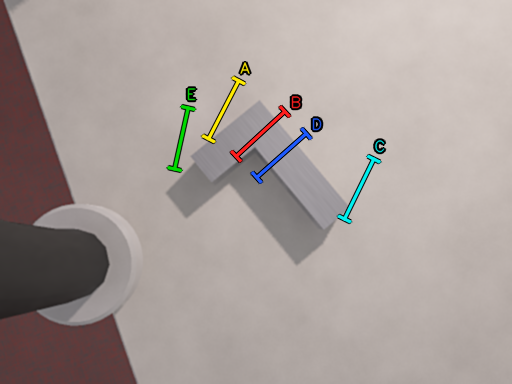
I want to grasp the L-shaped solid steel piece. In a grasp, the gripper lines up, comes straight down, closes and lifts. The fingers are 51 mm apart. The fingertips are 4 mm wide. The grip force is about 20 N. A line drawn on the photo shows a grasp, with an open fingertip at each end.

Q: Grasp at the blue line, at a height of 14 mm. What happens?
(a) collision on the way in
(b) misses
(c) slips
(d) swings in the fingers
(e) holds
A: e
